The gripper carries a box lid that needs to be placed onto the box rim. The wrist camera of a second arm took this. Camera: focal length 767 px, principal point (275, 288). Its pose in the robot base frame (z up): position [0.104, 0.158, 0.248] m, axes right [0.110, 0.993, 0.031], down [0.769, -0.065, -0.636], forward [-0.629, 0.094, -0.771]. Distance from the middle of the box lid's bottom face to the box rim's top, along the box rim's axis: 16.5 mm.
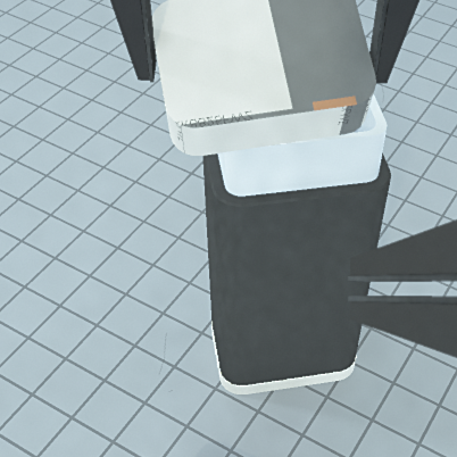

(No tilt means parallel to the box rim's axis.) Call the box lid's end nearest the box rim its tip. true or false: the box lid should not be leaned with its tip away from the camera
true

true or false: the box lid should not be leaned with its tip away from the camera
true

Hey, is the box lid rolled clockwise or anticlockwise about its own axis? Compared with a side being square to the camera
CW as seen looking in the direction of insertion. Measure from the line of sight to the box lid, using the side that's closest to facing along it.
Anticlockwise

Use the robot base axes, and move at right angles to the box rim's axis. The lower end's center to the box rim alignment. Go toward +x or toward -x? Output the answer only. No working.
-x

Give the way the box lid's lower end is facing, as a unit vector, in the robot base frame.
[-0.37, 0.02, -0.93]

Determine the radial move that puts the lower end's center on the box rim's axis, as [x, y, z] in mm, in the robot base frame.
[-12.0, 11.7, 0.0]

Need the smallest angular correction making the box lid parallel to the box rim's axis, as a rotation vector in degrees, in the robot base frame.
[-1, -22, 0]

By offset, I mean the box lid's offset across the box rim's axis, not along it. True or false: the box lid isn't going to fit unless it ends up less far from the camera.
False

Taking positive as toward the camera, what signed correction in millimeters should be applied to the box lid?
-14 mm

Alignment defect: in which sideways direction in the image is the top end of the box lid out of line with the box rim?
Right

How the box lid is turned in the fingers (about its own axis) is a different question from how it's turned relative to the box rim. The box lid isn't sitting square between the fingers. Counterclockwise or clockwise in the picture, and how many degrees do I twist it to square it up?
Clockwise, 10°

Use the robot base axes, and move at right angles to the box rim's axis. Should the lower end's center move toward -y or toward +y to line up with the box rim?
+y

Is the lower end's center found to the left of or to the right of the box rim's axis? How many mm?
Left, 10 mm

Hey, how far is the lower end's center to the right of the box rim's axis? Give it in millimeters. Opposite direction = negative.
-10
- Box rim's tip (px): (298, 106)
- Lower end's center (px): (261, 83)
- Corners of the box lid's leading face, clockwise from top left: (153, 37), (341, 12), (372, 130), (174, 160)
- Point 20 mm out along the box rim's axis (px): (302, 42)
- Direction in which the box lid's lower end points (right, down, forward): [-0.05, 0.30, 0.95]
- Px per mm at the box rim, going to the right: 3.6
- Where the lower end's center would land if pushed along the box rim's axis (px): (260, 135)
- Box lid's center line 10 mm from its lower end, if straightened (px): (262, 48)
